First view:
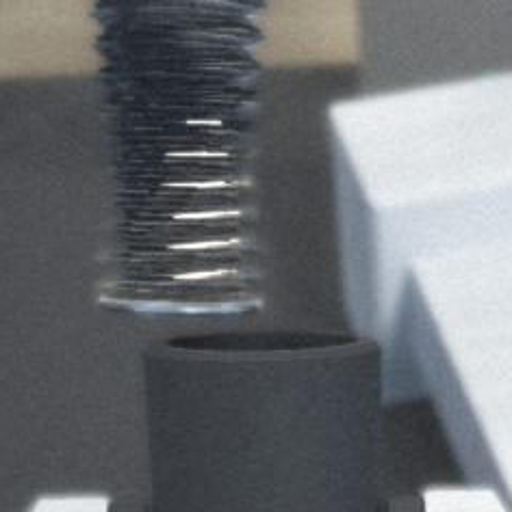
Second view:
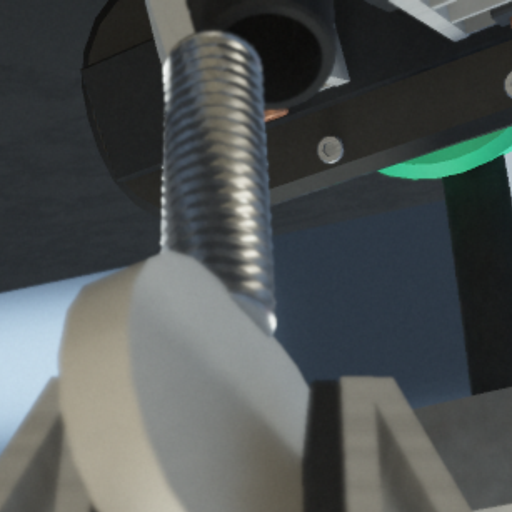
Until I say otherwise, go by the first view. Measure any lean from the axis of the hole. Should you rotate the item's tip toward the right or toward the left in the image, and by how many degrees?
Toward the right, 2°

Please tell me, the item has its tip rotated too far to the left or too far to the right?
Too far to the left.

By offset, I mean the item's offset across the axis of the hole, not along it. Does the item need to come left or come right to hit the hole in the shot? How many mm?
Right, 5 mm

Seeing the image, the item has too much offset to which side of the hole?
The left

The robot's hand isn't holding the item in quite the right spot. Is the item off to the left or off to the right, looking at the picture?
It's off to the left.

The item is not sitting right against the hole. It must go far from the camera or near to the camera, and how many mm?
Near to the camera, by 3 mm.

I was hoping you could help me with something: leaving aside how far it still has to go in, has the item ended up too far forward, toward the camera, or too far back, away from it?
back
